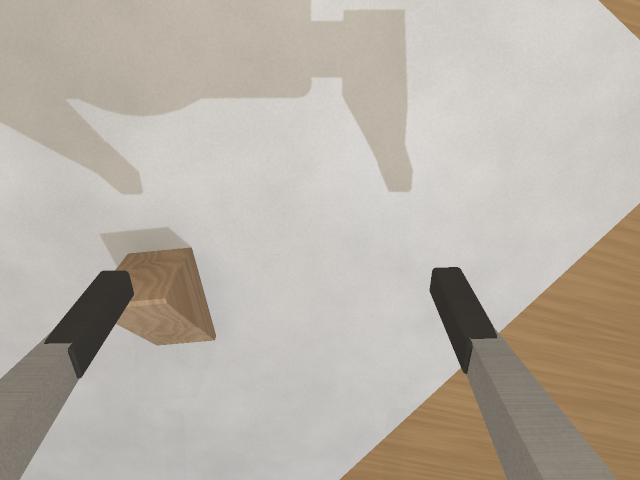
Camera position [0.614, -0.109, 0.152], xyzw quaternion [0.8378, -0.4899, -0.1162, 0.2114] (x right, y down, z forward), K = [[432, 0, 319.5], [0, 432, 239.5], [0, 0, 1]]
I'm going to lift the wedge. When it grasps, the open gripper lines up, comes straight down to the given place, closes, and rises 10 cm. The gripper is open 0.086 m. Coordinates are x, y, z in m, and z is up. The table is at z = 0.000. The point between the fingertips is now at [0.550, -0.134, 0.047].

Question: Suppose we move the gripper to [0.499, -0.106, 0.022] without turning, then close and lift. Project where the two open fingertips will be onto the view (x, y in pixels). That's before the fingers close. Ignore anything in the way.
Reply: [39, 316] and [272, 313]

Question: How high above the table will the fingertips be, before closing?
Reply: 0.022 m

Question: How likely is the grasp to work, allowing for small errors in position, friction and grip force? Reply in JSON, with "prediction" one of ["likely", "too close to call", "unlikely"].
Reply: {"prediction": "likely"}

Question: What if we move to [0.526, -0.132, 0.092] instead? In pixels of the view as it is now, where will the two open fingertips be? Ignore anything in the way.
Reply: [8, 473] and [405, 467]
